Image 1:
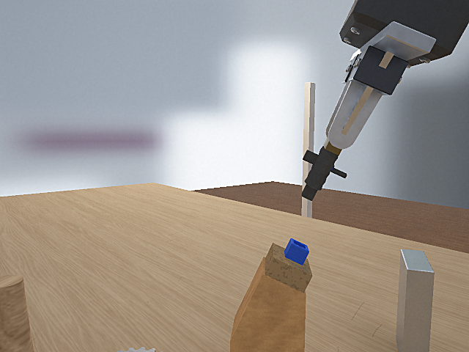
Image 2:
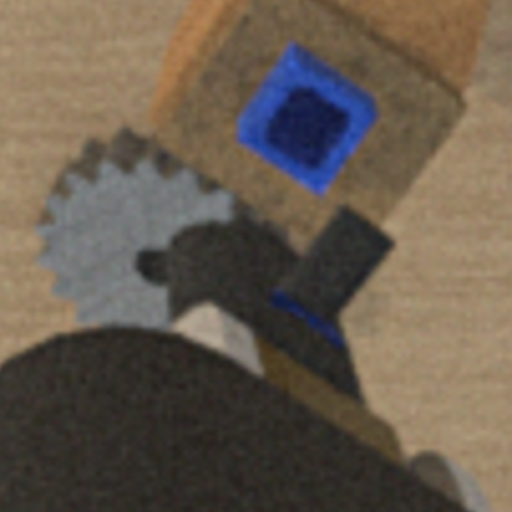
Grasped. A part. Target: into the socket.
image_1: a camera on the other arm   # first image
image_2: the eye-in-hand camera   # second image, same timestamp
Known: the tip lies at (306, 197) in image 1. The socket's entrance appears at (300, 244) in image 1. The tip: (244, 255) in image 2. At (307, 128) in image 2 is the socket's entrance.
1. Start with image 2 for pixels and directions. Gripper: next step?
Tilt the part's back end 5.2° to the left and 4.2° nearer to the camera, pivoting on its tip. Turn it 2.1° anticlockwise, as seen from its back end. Move the part 7.1 mm to the right and 5.4 mm nearer to the camera. Then slide it straight in.
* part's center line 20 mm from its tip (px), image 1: (321, 168)
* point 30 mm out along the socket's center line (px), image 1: (321, 200)
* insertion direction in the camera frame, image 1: [-0.41, 0.90, 0.14]
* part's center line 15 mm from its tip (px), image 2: (258, 321)
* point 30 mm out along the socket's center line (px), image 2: (316, 208)
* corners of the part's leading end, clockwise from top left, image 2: (237, 207), (295, 247), (252, 302), (193, 264)
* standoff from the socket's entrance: 27.5 mm
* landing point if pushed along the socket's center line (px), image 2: (247, 176)
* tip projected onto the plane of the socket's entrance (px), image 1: (287, 237)
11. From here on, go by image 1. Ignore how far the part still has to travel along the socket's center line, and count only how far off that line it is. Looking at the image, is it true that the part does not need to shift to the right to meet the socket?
No
